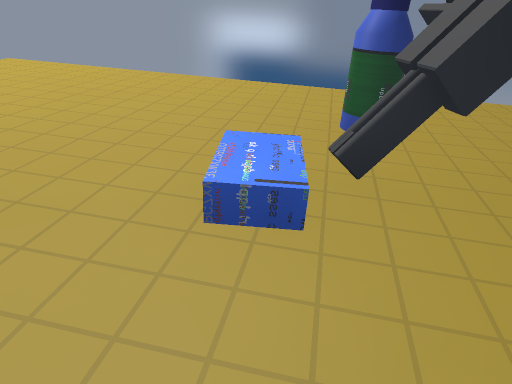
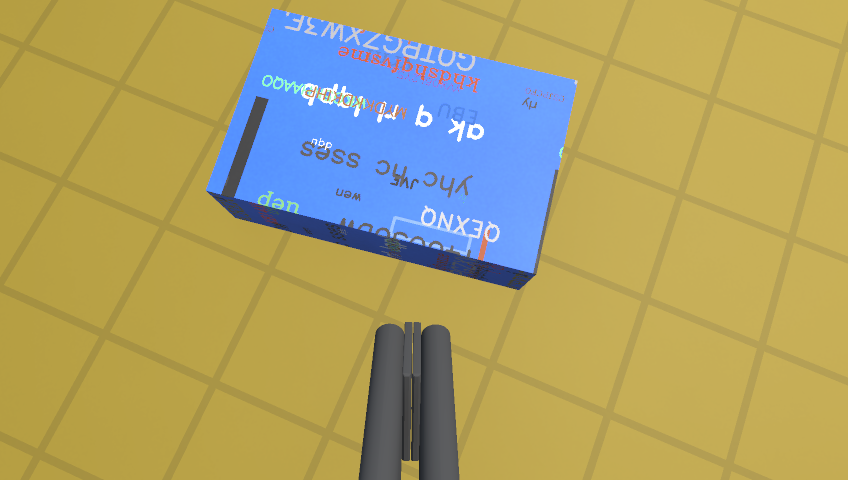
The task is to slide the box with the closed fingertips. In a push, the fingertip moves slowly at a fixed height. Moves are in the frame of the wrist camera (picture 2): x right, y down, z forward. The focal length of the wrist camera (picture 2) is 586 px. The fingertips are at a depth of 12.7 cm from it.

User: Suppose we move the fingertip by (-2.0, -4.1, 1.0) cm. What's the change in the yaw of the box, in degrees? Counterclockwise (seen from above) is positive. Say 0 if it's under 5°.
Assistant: -22

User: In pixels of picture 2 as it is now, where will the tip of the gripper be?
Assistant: (327, 178)

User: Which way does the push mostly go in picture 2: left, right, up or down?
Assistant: up

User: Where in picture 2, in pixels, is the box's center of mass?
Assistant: (398, 152)

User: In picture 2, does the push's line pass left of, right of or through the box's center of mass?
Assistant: Left of it
